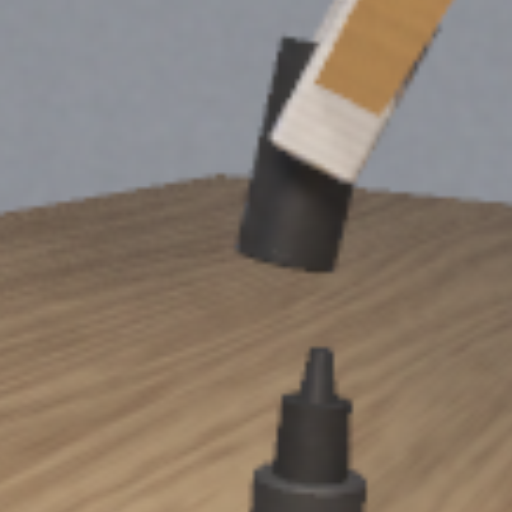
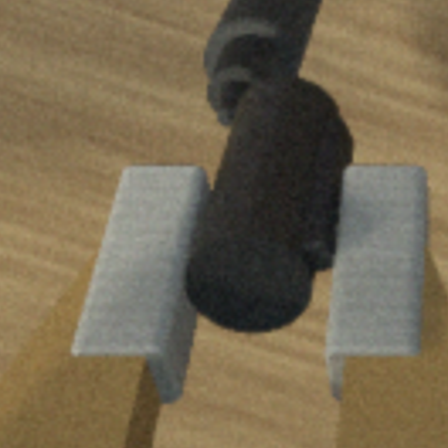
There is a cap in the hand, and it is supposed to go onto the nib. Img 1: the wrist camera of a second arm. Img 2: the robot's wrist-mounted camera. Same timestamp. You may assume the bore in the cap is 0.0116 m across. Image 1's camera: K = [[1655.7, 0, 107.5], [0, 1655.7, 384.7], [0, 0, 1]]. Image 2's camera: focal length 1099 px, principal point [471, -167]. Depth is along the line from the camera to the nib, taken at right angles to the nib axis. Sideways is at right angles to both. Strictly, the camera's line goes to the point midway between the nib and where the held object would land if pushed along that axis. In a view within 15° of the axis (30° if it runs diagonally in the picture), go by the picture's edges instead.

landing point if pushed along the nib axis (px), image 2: [300, 83]
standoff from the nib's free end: 9.9 mm
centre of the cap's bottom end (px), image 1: [284, 260]
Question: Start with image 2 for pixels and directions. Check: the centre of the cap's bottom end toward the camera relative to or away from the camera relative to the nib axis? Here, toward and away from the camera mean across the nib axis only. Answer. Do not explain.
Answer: toward
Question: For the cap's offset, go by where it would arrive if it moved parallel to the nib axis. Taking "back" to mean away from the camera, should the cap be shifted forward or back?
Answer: back
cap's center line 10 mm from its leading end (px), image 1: [300, 188]
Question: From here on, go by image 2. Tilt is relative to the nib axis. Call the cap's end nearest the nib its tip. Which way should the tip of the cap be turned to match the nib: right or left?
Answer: Right
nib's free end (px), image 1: [321, 349]
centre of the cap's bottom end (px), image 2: [289, 118]
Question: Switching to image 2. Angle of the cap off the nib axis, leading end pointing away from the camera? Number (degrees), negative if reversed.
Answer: -7
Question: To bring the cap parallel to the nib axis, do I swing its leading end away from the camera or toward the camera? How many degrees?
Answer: away, 7°
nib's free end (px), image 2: [227, 117]
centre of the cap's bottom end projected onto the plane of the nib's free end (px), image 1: [278, 331]
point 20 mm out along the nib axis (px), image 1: [334, 197]
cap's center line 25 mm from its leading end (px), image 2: [255, 257]
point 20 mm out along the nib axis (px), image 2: [193, 197]
